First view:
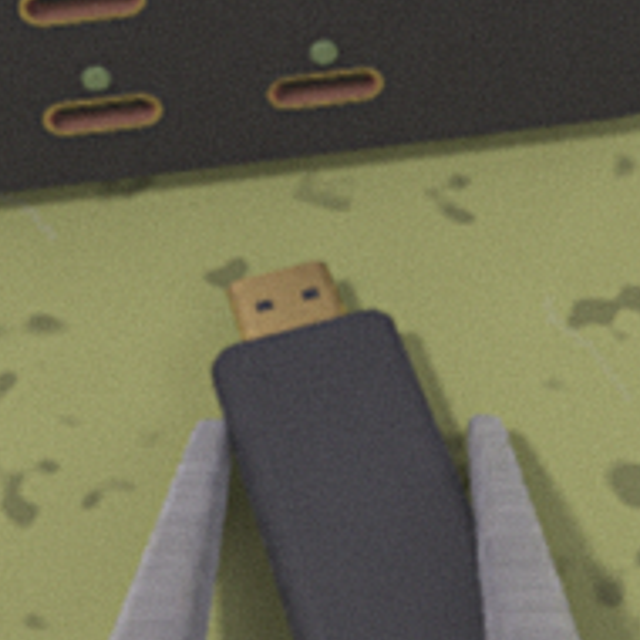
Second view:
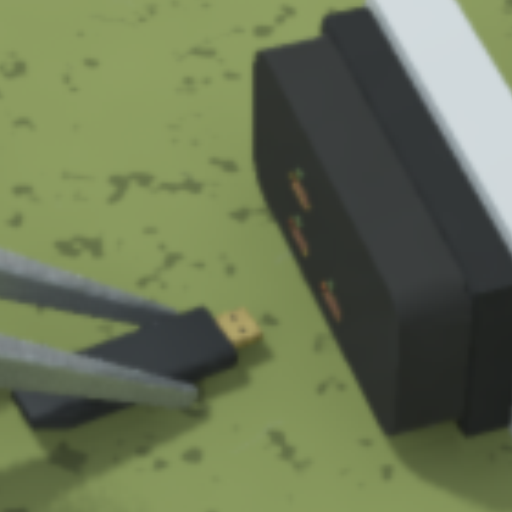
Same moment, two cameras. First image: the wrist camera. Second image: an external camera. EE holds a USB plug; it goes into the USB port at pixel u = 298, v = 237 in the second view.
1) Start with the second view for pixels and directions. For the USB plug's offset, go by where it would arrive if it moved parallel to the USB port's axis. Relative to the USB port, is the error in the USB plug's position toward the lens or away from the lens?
Toward the lens

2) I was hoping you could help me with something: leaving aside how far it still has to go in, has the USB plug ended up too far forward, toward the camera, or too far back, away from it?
forward

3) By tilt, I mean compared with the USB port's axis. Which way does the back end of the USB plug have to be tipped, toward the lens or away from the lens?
Away from the lens

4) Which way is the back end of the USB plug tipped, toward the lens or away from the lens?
Toward the lens

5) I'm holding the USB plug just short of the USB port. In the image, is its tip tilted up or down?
Up

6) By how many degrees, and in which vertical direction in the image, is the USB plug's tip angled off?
6° up

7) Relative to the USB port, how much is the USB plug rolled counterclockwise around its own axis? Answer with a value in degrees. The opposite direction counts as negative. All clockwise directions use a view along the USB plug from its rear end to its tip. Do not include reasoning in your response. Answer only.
0

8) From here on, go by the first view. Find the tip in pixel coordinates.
(276, 278)

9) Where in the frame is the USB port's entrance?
(102, 114)

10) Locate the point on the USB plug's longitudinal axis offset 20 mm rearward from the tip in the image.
(352, 486)

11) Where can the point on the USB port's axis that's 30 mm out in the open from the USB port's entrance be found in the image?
(125, 427)

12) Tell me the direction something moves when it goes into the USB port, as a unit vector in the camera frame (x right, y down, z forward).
[-0.16, -0.73, 0.67]

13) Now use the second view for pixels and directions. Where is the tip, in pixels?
(253, 322)

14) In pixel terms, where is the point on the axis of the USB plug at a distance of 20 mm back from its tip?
(157, 358)

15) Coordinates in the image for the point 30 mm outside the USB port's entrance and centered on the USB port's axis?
(147, 273)

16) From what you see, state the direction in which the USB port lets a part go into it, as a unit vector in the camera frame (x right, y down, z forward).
[0.95, -0.23, 0.21]

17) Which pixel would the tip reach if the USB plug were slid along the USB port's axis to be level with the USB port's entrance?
(319, 306)

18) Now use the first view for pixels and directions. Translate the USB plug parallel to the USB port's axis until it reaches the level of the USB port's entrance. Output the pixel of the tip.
(258, 155)

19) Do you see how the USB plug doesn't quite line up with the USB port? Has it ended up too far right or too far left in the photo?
It's ended up too far right.

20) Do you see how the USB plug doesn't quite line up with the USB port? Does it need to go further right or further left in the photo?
It needs to go further left.

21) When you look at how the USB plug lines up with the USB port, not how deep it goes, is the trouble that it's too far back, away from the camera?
Yes

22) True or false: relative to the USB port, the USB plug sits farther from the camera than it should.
True
